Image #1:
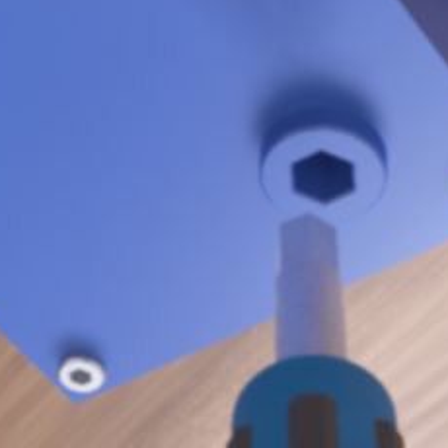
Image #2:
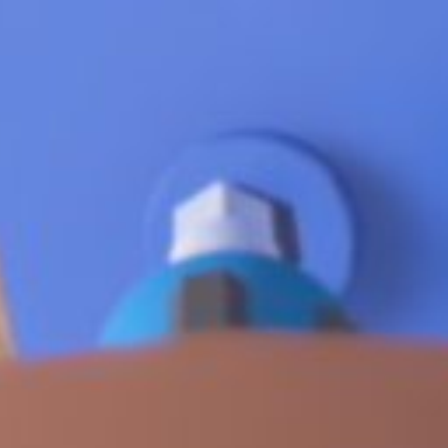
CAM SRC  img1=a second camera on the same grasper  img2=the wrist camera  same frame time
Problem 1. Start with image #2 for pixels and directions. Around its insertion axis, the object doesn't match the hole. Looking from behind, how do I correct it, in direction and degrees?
Counter-clockwise by 8°

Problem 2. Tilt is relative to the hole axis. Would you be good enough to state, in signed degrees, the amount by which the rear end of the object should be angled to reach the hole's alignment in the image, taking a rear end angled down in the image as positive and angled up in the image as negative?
-7°

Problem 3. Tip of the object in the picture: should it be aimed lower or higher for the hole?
lower

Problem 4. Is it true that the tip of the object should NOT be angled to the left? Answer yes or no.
yes

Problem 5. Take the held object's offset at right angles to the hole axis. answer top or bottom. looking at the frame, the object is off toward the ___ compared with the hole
top

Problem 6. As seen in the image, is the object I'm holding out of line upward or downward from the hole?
upward

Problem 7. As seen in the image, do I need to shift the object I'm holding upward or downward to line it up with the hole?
downward
